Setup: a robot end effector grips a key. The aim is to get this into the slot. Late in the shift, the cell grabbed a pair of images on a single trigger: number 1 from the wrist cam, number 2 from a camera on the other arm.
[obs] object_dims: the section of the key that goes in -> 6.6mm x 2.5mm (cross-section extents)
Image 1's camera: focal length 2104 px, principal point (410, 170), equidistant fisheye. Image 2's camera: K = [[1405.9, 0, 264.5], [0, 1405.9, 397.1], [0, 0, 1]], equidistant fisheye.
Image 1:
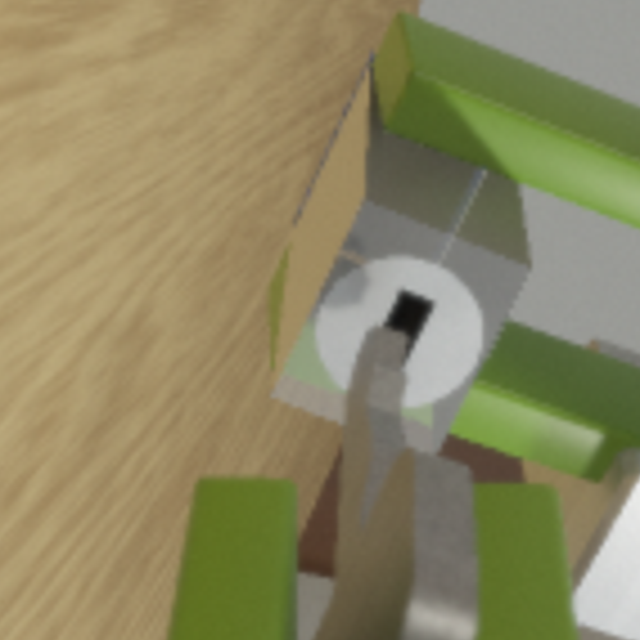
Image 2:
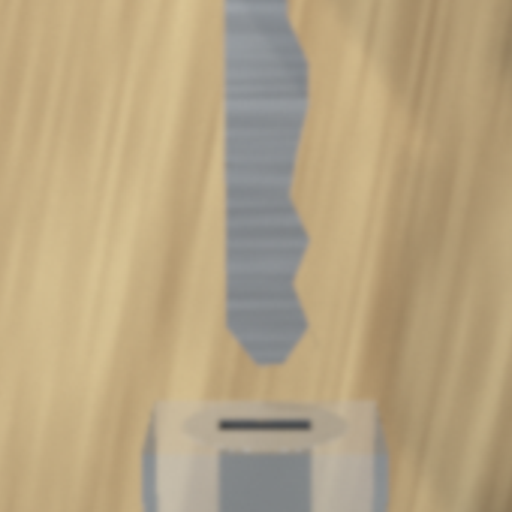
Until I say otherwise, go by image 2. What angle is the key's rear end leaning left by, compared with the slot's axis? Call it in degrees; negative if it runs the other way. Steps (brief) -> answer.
Leading end at (269, 361)
20 mm back along its center line: (269, 99)
If it were straight, that would be at (269, 99)
The difference has a component of 0.0 px left
At about 13.55 px/mm, that's 0.0 / 13.55 = 0.0 mm
Its rear end leans asin(0.0 / 20) = 0° that way
Answer: 0
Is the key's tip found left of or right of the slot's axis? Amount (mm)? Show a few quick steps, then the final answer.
Leading end at (269, 361), slot at (265, 425)
Gap along the axis ≈ 4.6 mm
Pushed straight in, it lands at (269, 418)
Its miss has a component of 4.2 px right
Scale that way ≈ 12.99 px/mm
Offset = 4.2 / 12.99 = 0.3 mm
Answer: 0.3 mm right
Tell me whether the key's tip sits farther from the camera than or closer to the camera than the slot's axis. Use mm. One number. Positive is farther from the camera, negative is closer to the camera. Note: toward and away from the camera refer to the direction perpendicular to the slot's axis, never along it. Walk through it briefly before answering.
Image 2: leading end at (269, 361), slot at (265, 425)
Image 1: leading end at (377, 346), slot at (399, 333)
Let g be the gap along the axis, d the offset away from image 2's camera, and s the offset to the right in image 2
s ≈ 0.3 mm
In image 2 it looks 5.0 mm out along the axis: 0.95 g + 0.3 d = 5.0
In image 1 it looks -1.6 mm across the axis (right is positive): -0.92 d + 0.4 s = -1.6
Solving: g = 4.7 mm, d = 1.9 mm
Answer: 1.9
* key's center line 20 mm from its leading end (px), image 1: (374, 478)
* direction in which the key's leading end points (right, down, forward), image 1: [0.00, -0.35, 0.94]
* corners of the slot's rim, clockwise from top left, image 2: (219, 419), (310, 419), (312, 431), (217, 431)
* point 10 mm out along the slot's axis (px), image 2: (265, 297)
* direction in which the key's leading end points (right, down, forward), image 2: [0.00, 0.96, 0.28]
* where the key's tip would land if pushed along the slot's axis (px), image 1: (378, 320)
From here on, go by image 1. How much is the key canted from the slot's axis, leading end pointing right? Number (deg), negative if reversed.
0
